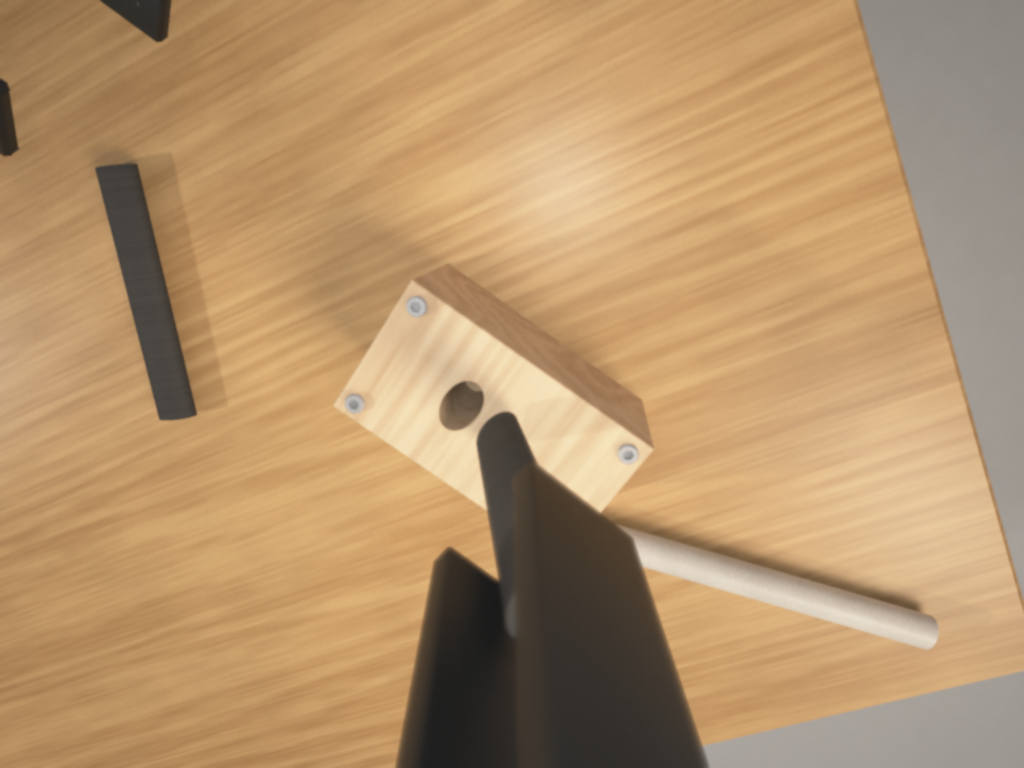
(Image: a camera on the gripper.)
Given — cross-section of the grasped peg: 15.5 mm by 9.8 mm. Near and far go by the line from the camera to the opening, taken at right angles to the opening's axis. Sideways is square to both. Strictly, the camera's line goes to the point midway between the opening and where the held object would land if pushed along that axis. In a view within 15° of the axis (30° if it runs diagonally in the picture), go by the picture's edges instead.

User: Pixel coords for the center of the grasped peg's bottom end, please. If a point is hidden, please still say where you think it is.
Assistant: (497, 433)
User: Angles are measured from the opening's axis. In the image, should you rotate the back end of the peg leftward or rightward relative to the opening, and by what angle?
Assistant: Leftward, 9°
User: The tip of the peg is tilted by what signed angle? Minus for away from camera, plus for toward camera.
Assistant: -10°
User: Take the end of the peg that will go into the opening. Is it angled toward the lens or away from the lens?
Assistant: Away from the lens
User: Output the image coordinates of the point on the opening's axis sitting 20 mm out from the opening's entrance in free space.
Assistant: (447, 428)
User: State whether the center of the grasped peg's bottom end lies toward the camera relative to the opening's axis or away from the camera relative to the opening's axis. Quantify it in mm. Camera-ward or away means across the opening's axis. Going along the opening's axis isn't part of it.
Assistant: away, 0.6 mm
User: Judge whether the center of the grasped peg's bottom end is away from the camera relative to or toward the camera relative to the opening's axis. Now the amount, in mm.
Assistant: away, 0.6 mm
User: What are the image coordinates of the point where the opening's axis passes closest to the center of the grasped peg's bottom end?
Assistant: (457, 411)
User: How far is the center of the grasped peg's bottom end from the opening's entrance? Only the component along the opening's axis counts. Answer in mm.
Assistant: 5.3 mm
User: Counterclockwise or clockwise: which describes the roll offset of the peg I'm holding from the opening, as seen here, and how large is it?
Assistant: Clockwise, 5°.
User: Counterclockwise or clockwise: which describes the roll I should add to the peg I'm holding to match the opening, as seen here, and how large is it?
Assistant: Counterclockwise, 5°.
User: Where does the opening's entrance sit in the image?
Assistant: (461, 406)
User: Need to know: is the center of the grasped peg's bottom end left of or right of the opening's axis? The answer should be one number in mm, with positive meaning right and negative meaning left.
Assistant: 13.3
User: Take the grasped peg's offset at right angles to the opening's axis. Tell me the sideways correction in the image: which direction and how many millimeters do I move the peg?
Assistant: Left, 13.3 mm
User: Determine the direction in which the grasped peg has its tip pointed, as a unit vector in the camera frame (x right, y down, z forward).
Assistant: [-0.10, -0.19, 0.98]
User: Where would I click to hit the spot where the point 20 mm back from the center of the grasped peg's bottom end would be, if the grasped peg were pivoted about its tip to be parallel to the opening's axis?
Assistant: (486, 459)
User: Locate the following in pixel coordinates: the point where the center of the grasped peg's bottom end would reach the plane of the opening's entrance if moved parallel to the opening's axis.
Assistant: (499, 427)
